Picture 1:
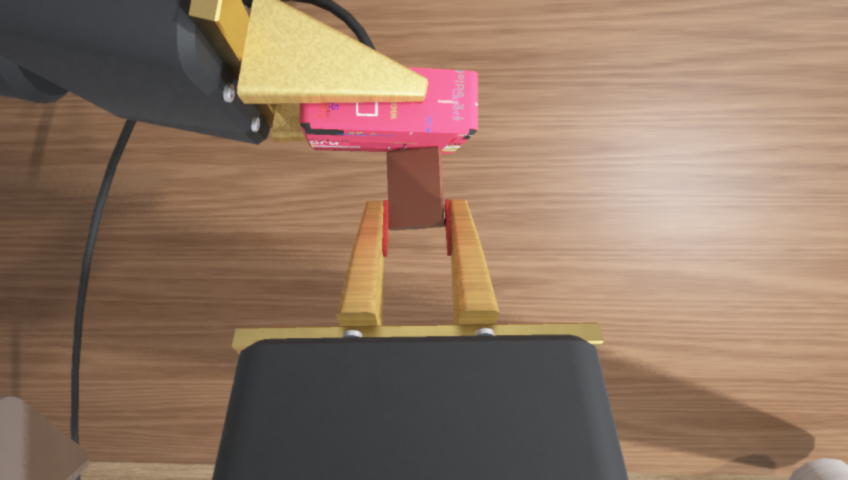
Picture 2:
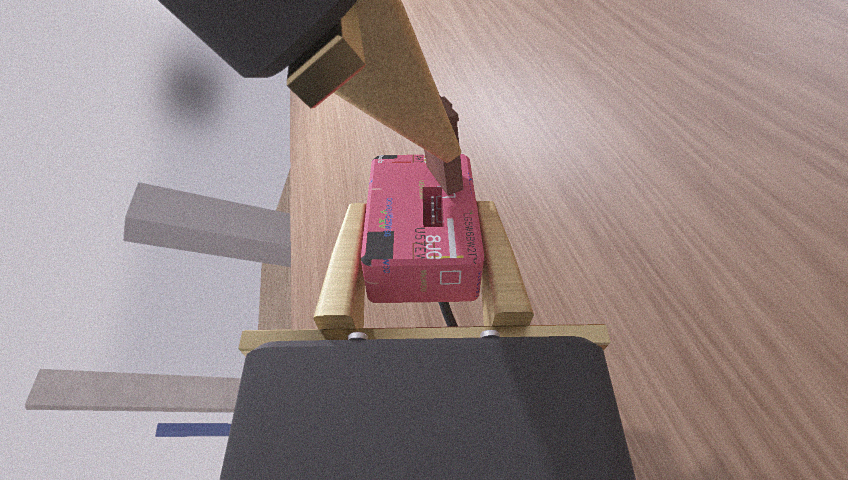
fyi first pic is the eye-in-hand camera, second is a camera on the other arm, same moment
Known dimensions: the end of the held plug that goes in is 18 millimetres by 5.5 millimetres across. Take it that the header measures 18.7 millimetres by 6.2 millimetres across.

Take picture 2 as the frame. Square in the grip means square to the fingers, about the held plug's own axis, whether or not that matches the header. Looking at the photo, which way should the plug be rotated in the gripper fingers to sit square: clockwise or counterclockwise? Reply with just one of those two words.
clockwise

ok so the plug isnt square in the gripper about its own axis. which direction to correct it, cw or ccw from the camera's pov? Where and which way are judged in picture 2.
cw

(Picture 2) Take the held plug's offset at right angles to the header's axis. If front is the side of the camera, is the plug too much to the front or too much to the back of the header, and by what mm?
Too much to the back, 12.7 mm.

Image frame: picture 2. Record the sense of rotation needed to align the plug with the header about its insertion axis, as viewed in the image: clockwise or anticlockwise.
clockwise

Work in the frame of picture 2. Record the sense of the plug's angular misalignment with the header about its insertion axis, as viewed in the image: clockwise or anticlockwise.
anticlockwise

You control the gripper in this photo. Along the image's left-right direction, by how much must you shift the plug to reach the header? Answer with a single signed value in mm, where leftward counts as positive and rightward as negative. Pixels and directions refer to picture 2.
+3.5 mm

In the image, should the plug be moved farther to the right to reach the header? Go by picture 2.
No

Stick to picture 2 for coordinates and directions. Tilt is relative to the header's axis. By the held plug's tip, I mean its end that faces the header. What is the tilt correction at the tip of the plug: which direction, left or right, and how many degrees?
Left, 7°

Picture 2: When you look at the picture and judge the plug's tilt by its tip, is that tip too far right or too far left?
The tip is too far right.
